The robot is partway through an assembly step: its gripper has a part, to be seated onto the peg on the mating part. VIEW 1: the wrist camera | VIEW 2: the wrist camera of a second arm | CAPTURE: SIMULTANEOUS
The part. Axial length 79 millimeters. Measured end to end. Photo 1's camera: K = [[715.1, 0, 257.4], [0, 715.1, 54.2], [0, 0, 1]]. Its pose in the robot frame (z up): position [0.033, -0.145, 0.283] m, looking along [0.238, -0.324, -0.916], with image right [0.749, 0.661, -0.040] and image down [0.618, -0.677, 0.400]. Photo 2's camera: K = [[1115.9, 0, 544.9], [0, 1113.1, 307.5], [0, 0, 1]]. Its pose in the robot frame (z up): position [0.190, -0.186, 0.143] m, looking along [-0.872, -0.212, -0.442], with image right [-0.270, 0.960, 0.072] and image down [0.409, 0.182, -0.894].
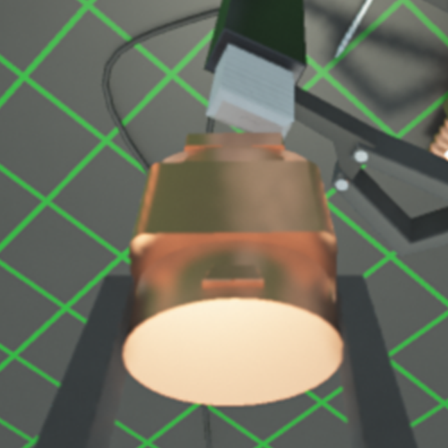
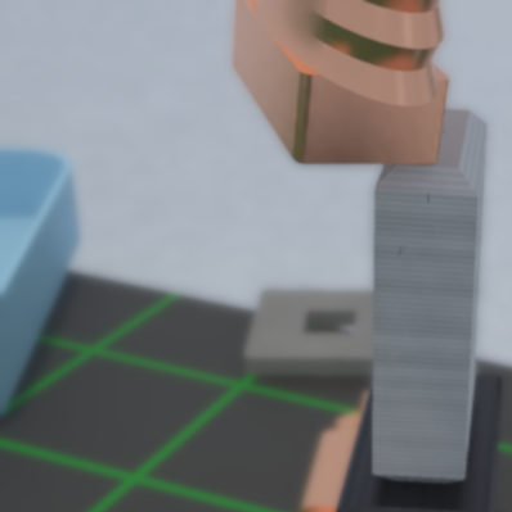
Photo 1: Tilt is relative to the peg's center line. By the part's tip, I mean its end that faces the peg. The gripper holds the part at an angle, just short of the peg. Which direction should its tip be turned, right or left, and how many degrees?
Right, 3.3 degrees
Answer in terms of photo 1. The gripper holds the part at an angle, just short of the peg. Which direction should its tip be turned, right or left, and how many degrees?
Right, 3.3 degrees
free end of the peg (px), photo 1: [249, 121]
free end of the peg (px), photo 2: [436, 134]
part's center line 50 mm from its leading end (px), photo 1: [234, 258]
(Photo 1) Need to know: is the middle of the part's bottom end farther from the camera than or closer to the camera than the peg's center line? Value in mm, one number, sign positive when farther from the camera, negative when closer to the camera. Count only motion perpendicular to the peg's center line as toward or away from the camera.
+10.2
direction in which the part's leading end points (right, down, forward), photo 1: [-0.03, -0.32, 0.95]
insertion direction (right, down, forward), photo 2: [-0.07, 0.89, 0.44]
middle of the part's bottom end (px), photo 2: [328, 113]
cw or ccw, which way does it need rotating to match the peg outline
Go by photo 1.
cw
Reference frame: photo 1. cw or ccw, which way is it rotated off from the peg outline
ccw
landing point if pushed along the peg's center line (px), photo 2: [328, 128]
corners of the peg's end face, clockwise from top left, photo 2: [418, 105], [469, 109], [458, 166], [398, 162]
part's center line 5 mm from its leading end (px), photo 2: [332, 63]
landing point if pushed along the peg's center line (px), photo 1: [235, 151]
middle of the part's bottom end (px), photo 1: [234, 154]
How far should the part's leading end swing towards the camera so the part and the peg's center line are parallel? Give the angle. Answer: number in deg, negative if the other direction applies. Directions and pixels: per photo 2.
+2.1
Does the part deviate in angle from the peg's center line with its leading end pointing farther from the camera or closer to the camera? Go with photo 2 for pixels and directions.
farther
